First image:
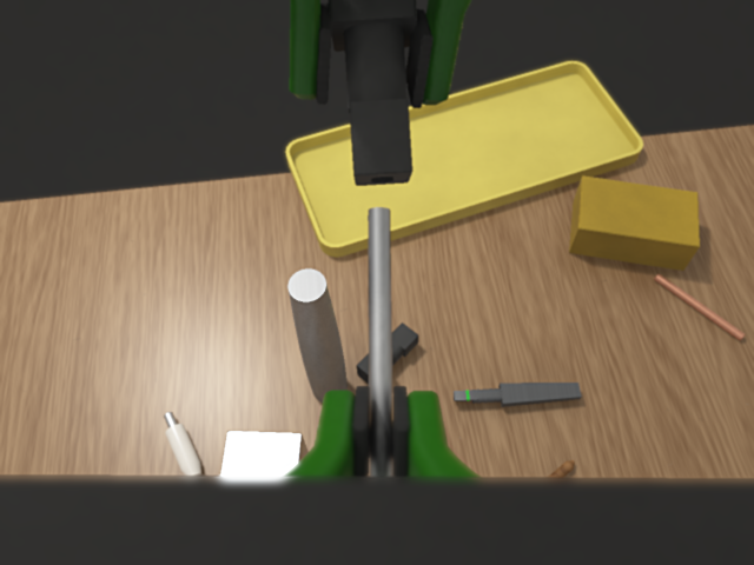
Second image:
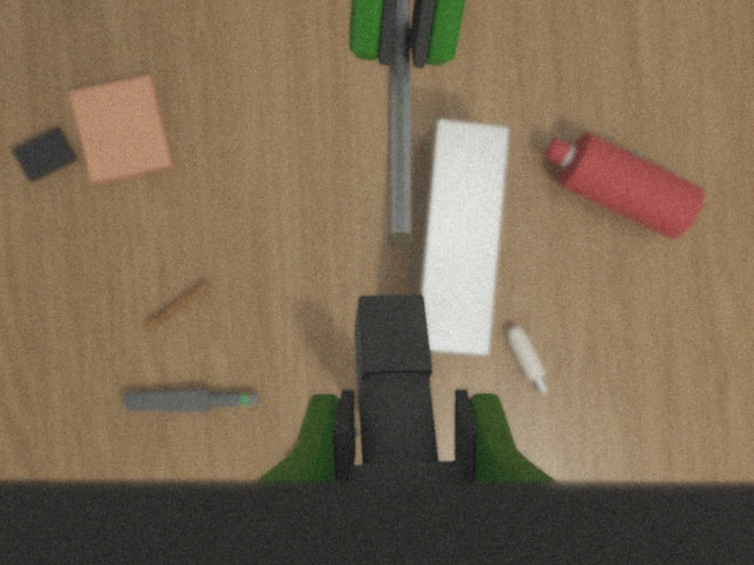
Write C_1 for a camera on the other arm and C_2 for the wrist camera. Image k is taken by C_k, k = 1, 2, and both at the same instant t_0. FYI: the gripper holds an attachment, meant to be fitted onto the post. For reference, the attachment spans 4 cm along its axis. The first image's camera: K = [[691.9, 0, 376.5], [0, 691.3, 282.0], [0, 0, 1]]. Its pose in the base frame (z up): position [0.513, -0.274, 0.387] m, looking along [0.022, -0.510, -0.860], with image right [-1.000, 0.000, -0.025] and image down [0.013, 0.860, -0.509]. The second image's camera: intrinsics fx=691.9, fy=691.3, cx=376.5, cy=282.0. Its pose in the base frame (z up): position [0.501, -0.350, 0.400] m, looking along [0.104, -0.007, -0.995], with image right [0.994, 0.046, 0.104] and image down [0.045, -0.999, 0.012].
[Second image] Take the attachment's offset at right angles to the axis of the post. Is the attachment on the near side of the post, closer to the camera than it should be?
No
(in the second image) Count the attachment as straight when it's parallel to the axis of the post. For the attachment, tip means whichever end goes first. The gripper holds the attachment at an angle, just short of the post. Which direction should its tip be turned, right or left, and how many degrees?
Right, 4 degrees
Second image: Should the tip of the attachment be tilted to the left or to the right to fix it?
The tip should be tilted to the right.
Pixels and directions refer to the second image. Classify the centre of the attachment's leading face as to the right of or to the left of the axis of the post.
Left
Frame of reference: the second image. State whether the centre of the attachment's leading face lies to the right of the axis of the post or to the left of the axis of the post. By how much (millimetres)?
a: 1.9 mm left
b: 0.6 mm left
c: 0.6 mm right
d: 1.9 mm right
a
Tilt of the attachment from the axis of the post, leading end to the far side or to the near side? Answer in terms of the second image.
Far side
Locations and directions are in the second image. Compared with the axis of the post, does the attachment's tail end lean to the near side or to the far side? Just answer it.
Near side
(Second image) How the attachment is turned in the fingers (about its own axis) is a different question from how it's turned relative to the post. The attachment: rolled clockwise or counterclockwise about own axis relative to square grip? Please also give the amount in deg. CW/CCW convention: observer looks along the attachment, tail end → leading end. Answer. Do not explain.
Clockwise, 7°
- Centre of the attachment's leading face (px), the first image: [382, 179]
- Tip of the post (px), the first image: [378, 213]
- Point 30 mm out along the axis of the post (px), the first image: [377, 50]
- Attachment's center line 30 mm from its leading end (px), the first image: [372, 18]
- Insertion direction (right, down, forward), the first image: [0.01, 0.98, -0.19]
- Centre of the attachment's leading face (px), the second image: [387, 314]
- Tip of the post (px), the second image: [399, 241]
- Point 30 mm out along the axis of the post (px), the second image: [399, 435]
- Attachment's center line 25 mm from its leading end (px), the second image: [399, 464]
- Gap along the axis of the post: 9.2 mm
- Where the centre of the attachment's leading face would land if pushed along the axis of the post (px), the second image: [387, 262]
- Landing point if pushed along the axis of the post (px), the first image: [383, 227]
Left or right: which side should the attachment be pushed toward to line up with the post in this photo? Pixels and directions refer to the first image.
left
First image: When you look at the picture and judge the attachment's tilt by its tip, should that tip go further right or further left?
The tip should go further left.
